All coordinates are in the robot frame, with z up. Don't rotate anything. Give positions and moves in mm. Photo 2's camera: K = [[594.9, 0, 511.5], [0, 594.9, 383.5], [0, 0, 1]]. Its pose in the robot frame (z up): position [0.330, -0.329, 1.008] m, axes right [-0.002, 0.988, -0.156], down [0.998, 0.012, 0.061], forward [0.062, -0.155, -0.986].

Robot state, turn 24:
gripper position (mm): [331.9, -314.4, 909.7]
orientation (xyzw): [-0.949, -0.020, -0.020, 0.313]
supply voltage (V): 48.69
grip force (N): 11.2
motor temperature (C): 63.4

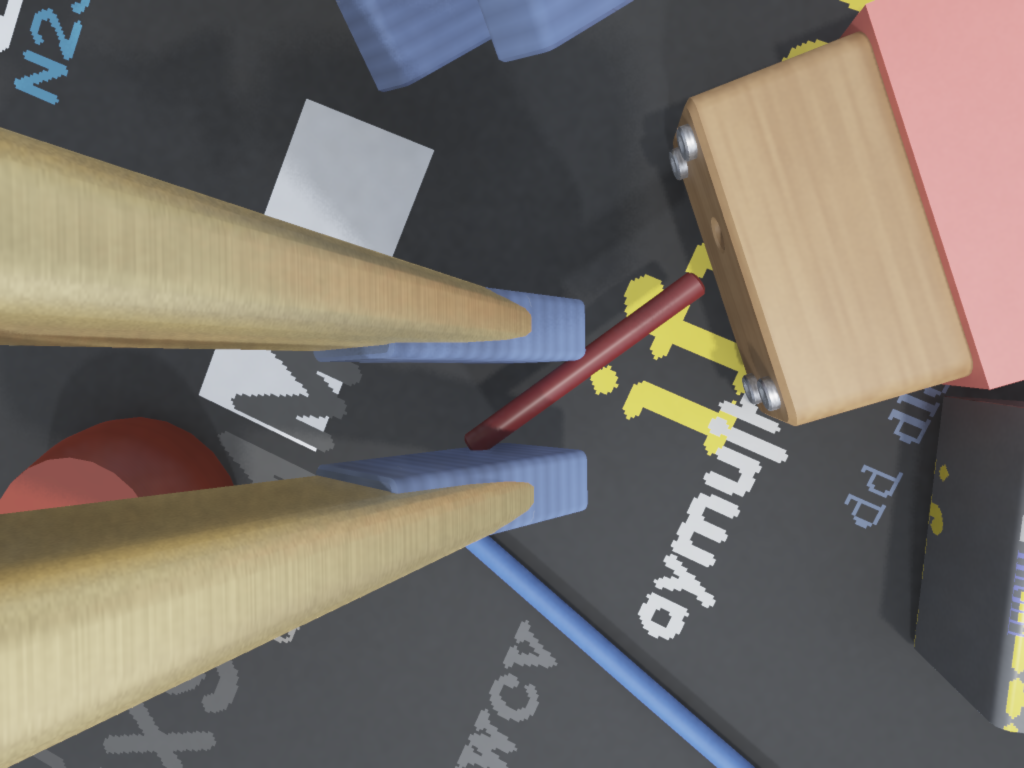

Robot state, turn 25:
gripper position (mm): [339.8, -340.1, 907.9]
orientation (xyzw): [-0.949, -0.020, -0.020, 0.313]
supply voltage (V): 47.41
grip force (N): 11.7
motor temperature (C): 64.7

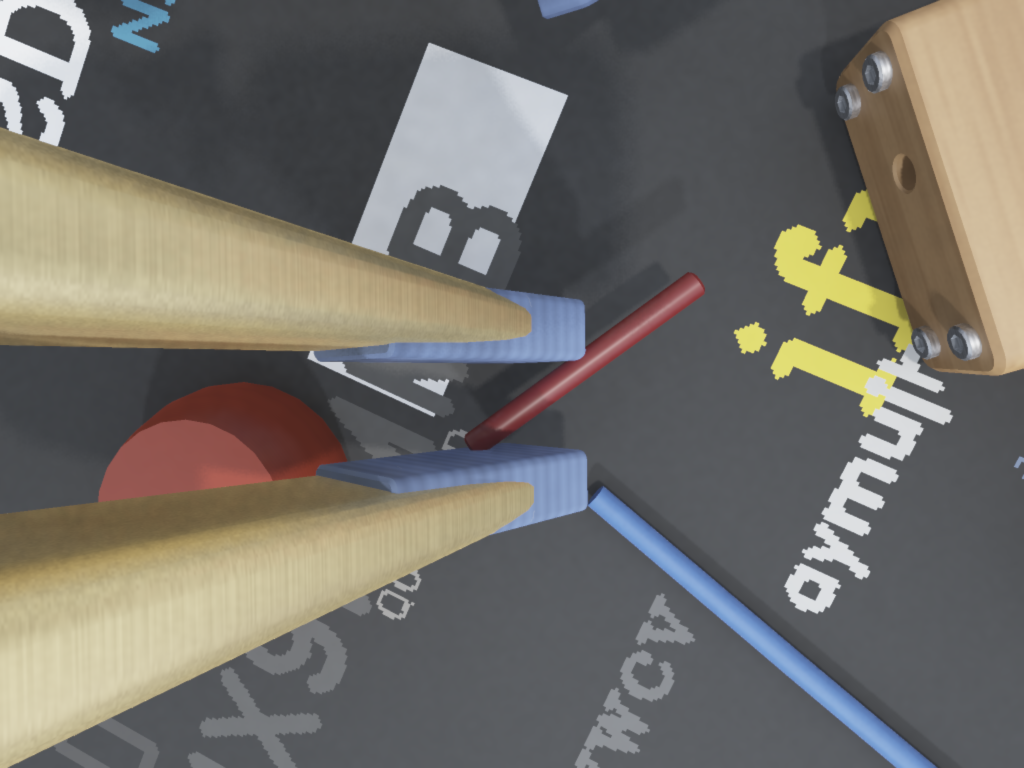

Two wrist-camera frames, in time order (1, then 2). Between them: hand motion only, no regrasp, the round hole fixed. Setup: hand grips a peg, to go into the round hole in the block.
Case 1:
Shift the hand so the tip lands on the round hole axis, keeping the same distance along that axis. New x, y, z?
[334.8, -341.8, 907.7]
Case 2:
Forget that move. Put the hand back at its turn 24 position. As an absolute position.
[331.9, -314.4, 909.7]
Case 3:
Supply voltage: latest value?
47.41 V
